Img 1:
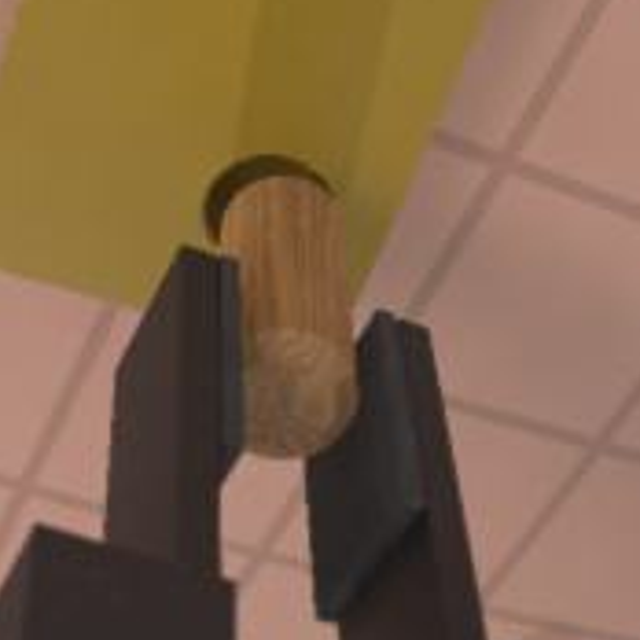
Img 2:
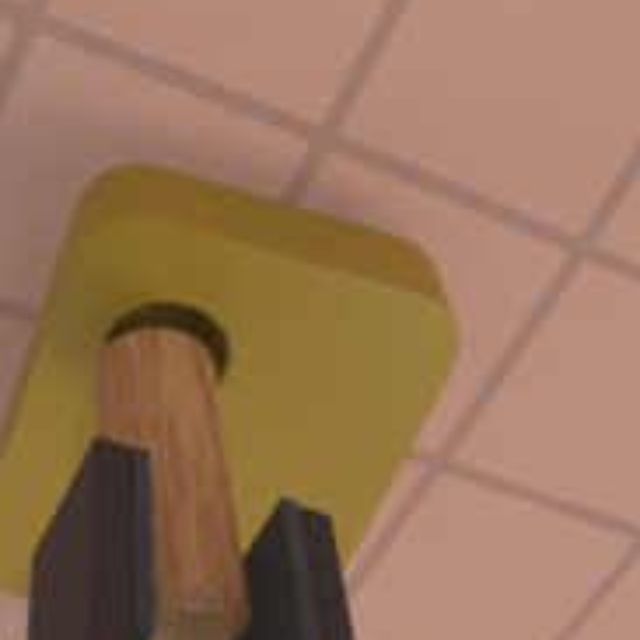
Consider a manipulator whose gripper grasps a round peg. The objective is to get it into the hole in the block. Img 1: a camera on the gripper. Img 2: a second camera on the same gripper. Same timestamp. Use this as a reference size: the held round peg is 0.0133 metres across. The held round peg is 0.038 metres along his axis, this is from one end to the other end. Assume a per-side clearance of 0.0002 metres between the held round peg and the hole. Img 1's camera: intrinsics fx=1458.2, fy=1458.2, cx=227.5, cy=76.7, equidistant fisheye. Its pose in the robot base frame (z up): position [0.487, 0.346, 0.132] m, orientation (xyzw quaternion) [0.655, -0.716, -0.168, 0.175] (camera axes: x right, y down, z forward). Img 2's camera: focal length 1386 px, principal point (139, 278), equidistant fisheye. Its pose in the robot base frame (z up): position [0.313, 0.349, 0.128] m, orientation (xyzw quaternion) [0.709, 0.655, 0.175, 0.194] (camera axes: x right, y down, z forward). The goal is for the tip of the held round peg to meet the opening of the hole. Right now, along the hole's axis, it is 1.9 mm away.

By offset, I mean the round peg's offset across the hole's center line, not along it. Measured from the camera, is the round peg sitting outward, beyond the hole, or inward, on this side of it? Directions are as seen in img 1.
Outward

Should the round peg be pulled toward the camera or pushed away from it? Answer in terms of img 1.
pulled

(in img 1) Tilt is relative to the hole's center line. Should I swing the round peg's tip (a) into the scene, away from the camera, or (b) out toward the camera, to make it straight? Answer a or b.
b

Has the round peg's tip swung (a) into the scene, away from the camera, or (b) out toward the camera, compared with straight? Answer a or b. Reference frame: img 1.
a

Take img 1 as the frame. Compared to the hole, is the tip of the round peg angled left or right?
Right.

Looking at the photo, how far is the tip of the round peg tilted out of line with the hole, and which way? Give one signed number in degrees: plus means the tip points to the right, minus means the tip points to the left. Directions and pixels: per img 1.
3°
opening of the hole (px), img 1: (267, 212)
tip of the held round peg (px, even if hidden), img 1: (283, 226)
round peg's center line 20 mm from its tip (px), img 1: (282, 311)
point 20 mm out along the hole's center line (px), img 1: (278, 323)
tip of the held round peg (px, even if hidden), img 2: (152, 361)
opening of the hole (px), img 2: (166, 357)
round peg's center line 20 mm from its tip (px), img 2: (166, 496)
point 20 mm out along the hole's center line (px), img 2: (168, 466)
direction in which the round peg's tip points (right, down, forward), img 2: [-0.06, -0.64, 0.77]
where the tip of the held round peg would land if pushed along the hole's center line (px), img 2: (152, 352)
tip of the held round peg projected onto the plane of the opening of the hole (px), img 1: (282, 216)

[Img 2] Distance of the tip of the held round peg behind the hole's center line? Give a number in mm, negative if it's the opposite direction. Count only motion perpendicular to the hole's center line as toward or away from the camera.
-0.7
